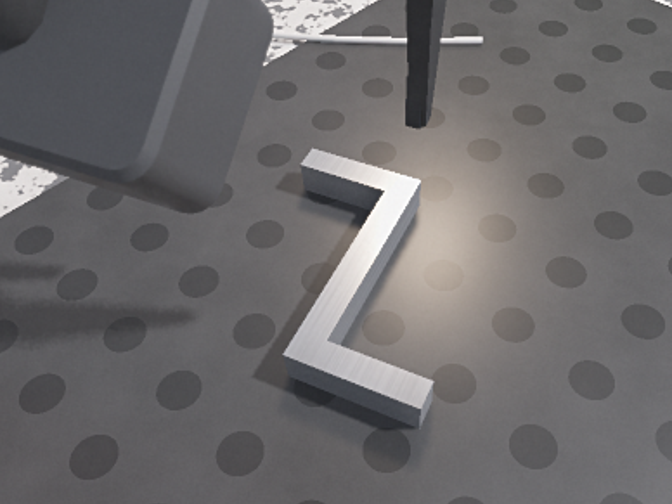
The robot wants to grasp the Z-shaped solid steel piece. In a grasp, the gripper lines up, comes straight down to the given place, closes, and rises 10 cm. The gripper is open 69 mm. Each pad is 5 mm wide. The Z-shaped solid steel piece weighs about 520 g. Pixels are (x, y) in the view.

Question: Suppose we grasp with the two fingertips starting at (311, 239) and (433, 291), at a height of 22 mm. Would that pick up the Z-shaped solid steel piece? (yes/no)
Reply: no
